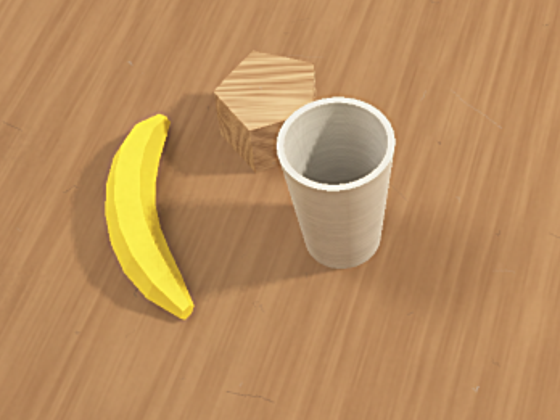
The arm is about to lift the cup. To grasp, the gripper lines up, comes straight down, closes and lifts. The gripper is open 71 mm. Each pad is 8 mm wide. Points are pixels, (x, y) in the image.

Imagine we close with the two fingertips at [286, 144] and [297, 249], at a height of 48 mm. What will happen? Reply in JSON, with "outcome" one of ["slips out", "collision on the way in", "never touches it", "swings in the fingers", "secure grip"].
{"outcome": "slips out"}
